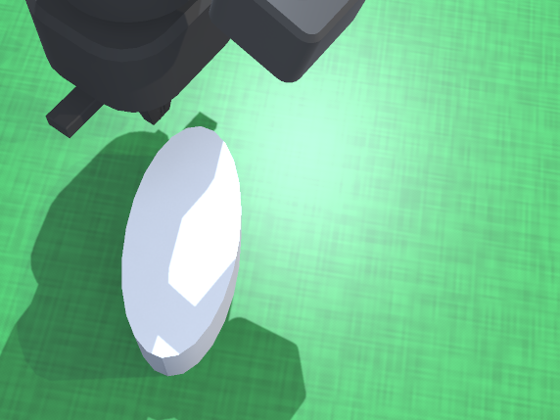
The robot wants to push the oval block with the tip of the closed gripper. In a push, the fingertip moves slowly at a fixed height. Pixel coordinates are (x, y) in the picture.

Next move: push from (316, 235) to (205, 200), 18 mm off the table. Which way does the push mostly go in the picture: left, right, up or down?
left

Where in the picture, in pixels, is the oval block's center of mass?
(184, 247)

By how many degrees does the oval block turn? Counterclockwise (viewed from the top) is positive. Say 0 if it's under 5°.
23
